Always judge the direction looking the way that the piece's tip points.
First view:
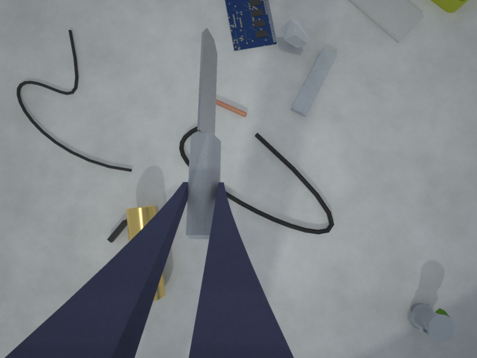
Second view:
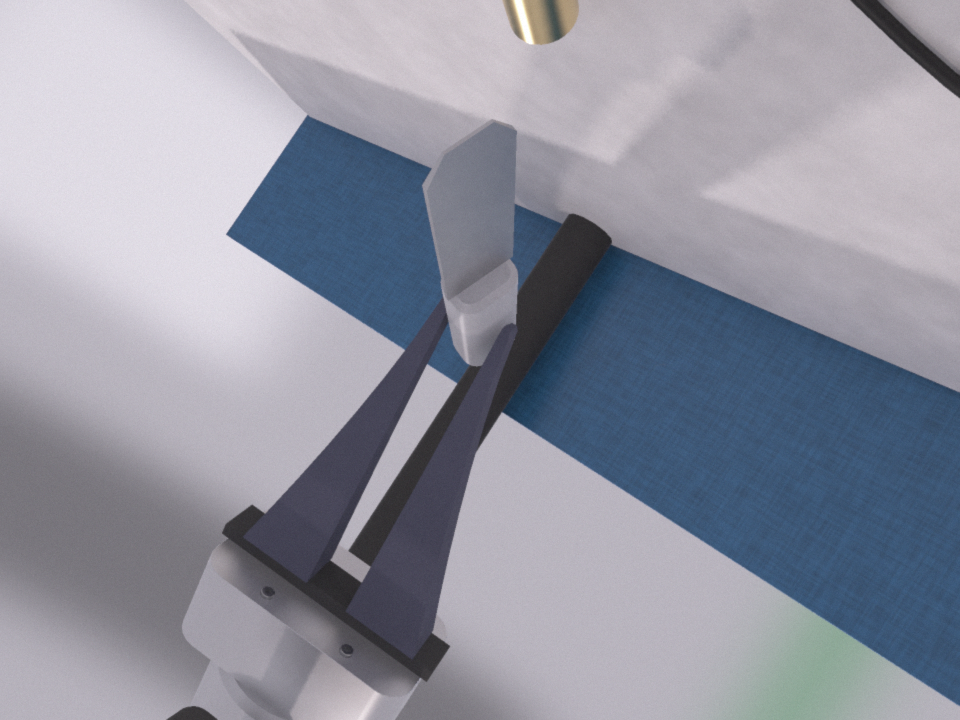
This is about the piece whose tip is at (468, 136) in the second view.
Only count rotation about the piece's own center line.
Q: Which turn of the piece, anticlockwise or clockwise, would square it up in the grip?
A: clockwise
